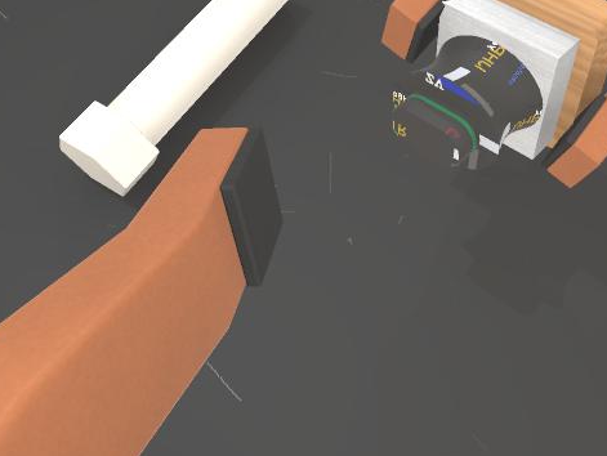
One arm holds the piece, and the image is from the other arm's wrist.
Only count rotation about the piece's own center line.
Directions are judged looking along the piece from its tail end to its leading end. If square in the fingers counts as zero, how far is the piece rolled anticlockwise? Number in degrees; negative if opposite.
-20
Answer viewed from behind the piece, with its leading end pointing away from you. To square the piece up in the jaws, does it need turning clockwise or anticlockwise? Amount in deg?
anticlockwise, 20 degrees
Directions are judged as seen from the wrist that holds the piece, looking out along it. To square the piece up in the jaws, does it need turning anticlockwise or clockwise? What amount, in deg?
anticlockwise, 20 degrees
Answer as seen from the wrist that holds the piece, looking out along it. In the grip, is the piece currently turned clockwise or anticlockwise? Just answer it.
clockwise
